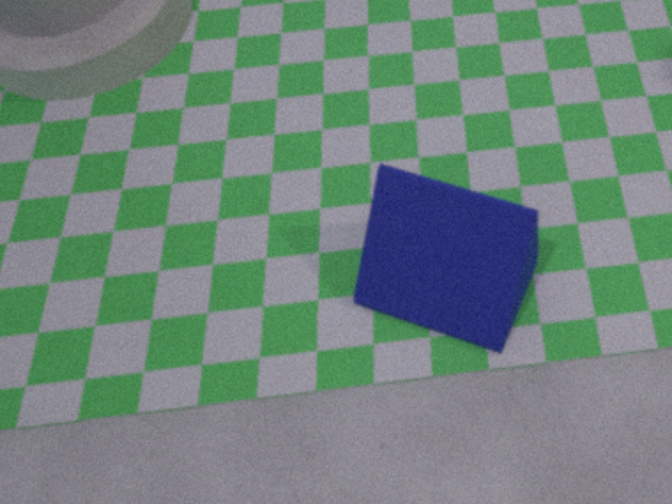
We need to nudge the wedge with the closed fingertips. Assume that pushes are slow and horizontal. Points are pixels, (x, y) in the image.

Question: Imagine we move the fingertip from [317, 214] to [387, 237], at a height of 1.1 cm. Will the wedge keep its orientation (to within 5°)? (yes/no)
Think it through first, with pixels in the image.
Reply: In the image, it goes mostly right.
The center of mass is at [449, 254].
The push's line passes through the center of mass.
Pushing right, through the center of mass, slides it with almost no turn.
Answer: yes
